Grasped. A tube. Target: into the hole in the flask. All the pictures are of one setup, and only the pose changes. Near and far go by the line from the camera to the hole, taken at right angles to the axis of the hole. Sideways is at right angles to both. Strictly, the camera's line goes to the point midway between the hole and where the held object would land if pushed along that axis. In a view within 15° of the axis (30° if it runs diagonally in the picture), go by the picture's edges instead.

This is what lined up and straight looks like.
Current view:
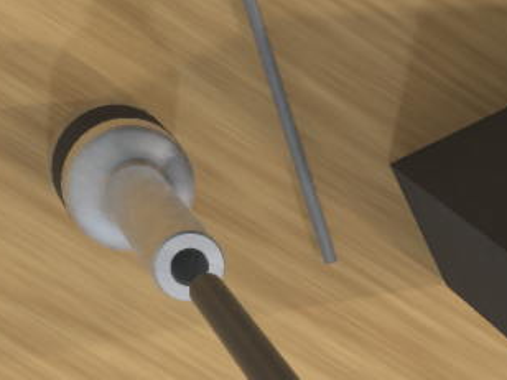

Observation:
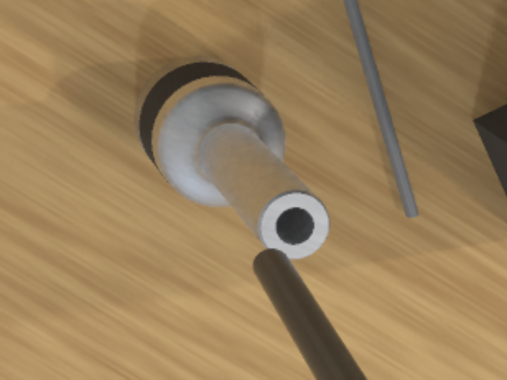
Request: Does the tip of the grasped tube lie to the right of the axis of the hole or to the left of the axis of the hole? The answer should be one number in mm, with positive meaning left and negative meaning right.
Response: +6.9
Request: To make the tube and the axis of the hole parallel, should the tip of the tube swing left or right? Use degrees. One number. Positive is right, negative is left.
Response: -3.8
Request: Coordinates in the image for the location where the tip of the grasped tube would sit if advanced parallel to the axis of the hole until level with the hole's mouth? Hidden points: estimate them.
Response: [245, 234]

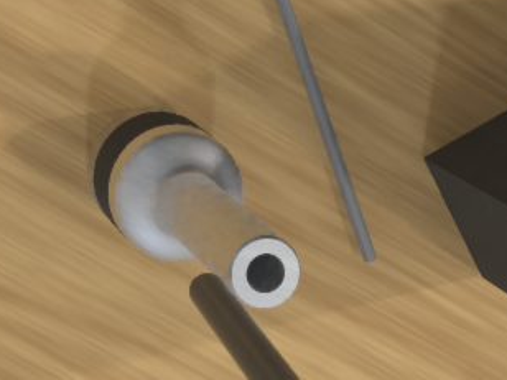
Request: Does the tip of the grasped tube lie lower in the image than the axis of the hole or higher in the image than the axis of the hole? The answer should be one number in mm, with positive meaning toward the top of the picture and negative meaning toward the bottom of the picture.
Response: -8.2
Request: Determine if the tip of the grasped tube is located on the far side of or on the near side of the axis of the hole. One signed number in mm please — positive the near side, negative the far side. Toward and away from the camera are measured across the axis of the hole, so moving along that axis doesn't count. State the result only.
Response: +6.7
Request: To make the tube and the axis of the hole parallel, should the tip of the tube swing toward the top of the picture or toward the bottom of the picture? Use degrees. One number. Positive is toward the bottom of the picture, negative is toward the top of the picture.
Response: +4.0
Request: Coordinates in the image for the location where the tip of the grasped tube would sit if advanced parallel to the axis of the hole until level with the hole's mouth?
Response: [200, 283]

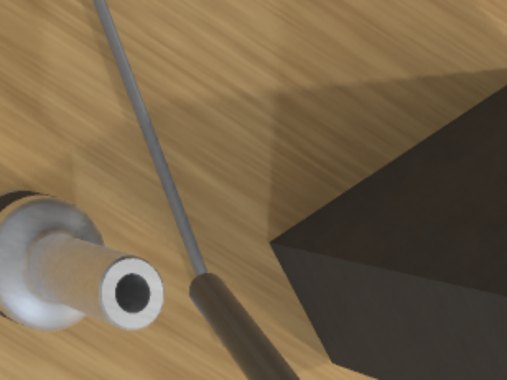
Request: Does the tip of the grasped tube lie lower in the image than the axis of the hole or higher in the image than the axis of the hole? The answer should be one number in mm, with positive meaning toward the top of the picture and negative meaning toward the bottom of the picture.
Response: +4.0
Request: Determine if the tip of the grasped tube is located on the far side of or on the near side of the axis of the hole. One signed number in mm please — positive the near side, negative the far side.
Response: -2.6
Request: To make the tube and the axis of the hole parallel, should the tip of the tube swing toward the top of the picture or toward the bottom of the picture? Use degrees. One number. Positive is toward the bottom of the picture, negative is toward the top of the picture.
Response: +17.8
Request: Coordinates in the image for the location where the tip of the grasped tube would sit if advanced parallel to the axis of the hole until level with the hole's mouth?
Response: [152, 273]

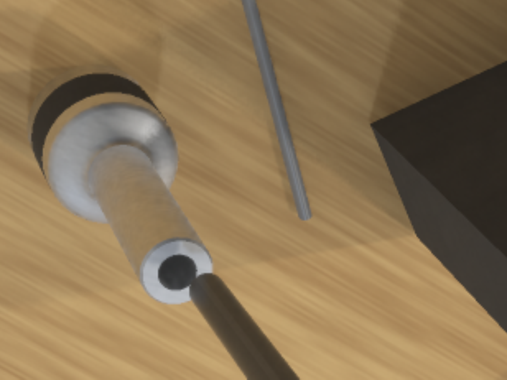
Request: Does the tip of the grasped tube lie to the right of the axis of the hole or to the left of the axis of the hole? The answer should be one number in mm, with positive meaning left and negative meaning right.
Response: -2.5
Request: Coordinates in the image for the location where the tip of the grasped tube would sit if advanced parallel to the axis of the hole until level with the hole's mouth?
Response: [195, 271]

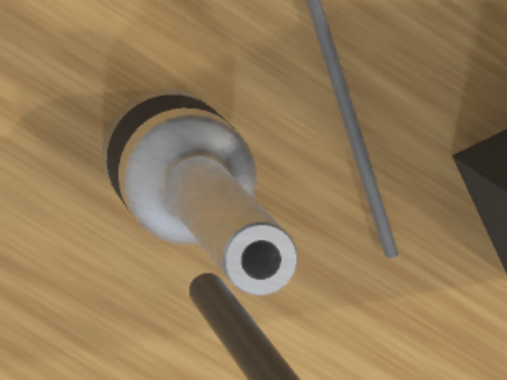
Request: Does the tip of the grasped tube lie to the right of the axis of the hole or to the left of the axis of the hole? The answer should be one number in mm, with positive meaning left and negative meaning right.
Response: +9.1
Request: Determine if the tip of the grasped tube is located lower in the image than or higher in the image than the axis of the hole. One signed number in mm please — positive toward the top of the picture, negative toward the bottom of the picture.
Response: -3.8
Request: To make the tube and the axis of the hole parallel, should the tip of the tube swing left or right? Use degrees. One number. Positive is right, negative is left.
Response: 0.0
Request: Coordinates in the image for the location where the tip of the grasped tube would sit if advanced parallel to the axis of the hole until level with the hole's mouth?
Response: [202, 284]

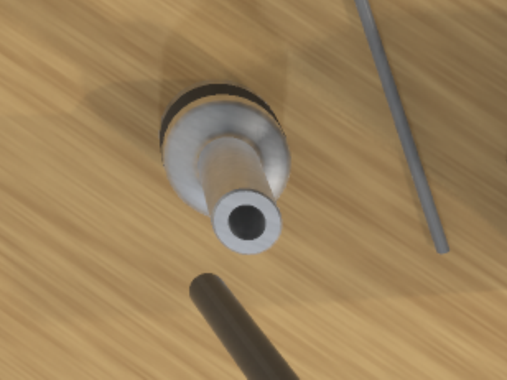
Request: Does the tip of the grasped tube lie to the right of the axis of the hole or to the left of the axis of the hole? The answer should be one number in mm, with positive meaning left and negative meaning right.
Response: +8.9
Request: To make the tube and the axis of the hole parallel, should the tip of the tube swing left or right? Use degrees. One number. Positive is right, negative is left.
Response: +12.4
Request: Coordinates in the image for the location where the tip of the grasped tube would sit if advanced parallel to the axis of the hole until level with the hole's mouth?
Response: [192, 222]

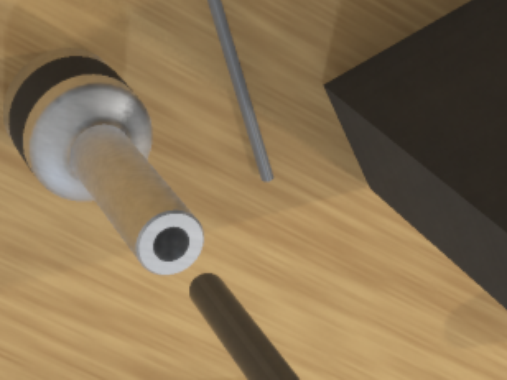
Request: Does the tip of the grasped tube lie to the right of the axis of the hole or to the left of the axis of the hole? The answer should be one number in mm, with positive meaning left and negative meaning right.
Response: +0.1
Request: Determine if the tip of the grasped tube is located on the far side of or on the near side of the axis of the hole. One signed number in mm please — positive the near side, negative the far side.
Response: +0.1
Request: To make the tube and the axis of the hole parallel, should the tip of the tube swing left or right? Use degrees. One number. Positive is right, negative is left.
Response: -0.8
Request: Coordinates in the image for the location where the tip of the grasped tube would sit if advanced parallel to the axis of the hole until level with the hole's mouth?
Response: [170, 244]
